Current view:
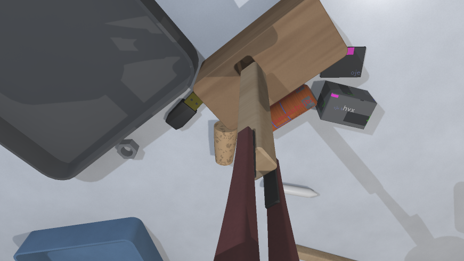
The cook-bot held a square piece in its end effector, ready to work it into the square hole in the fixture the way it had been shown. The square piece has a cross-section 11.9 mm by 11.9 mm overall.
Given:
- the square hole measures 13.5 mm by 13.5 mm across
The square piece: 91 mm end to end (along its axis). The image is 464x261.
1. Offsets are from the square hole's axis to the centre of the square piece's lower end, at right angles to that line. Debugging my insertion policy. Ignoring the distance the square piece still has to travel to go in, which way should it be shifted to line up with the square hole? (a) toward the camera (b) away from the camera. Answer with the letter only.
b
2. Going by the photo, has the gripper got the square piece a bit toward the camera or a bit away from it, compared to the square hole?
A bit toward the camera, 3 mm.
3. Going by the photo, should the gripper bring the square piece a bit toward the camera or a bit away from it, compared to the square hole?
A bit away from the camera, 3 mm.
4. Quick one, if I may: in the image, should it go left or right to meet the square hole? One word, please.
left
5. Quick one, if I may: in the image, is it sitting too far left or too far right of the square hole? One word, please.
right
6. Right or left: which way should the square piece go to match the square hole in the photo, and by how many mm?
Left, 4 mm
